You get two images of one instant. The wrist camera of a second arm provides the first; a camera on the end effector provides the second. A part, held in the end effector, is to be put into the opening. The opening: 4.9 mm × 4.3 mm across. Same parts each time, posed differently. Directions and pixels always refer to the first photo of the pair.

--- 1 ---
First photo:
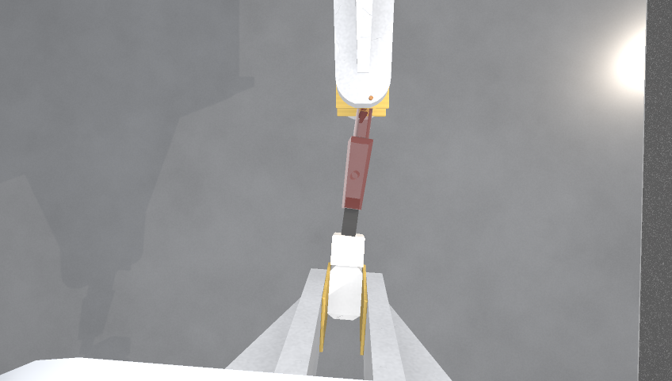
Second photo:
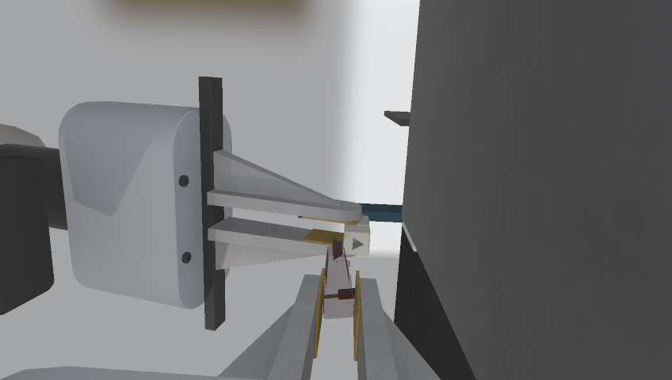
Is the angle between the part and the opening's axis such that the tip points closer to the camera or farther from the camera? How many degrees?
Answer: Closer, 4°
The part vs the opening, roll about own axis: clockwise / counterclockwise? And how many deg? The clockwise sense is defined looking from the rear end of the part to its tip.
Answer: Counterclockwise, 7°
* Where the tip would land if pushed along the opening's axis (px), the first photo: (347, 236)

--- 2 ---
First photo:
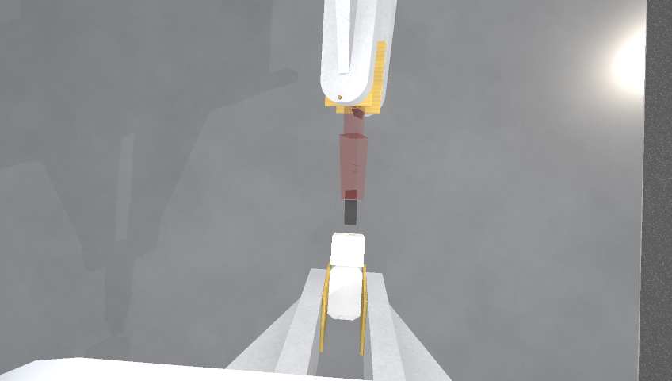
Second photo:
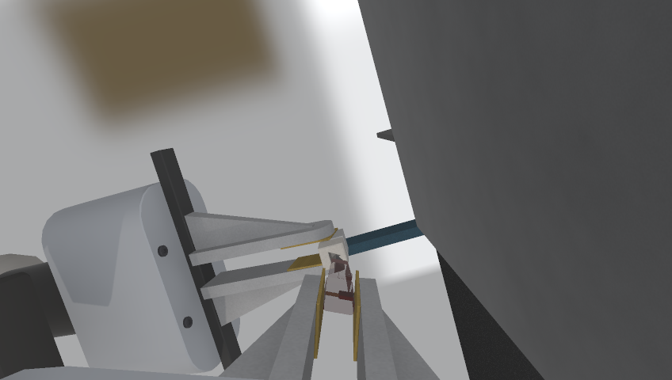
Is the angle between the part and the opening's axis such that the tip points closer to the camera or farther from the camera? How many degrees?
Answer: Closer, 2°
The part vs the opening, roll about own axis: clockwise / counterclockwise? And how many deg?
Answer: Clockwise, 26°
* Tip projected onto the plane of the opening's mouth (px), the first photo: (351, 234)

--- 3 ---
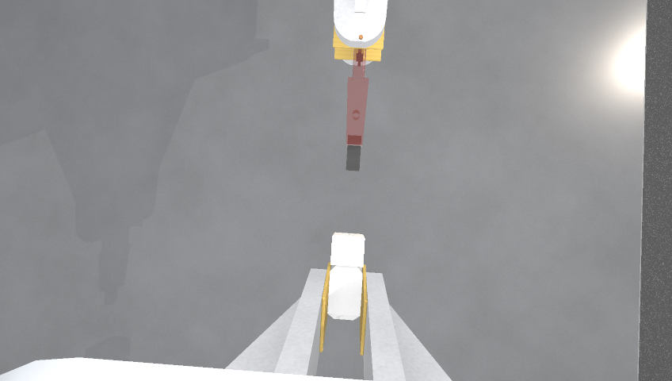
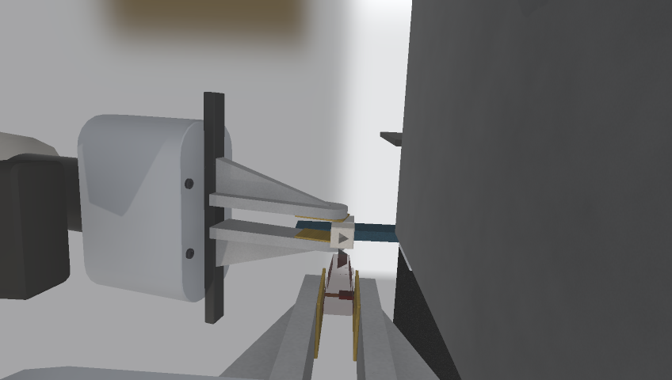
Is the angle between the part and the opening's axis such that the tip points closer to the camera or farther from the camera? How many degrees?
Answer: 0°
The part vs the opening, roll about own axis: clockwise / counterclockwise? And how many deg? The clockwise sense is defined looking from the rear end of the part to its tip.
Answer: 0°
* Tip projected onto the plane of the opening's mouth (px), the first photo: (348, 234)

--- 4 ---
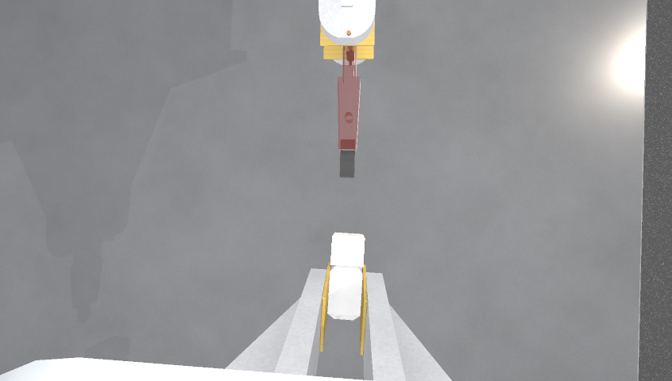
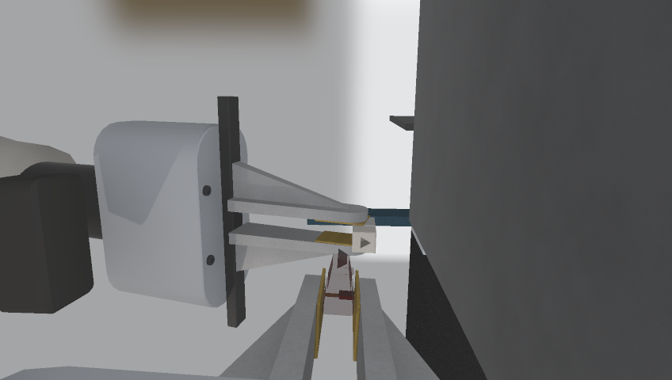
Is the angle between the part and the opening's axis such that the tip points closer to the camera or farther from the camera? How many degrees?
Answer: Closer, 1°
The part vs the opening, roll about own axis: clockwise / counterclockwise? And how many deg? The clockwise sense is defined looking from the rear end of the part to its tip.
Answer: Clockwise, 2°
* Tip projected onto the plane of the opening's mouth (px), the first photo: (343, 236)

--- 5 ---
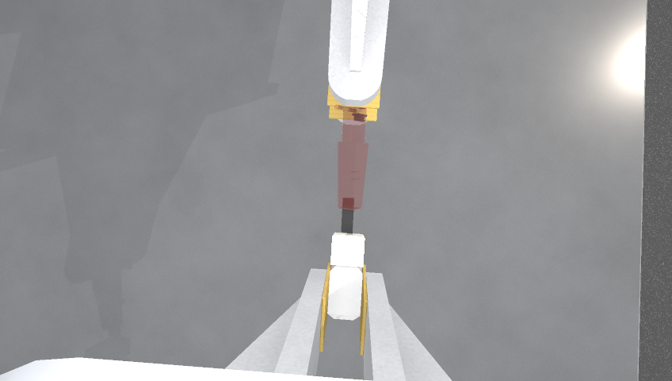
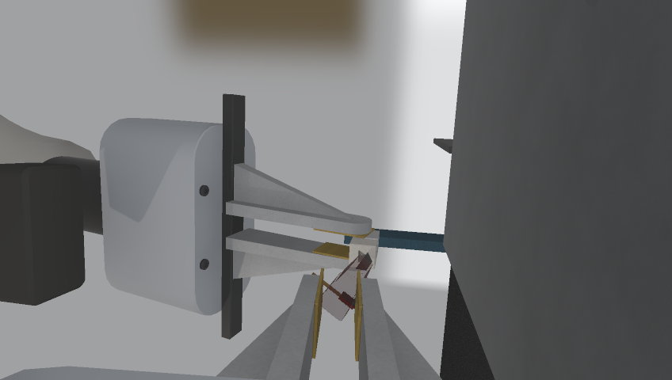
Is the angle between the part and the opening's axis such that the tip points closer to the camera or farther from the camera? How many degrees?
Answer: Farther, 8°
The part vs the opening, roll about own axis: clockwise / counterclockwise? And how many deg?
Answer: Clockwise, 30°
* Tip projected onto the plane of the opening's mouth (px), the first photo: (348, 233)
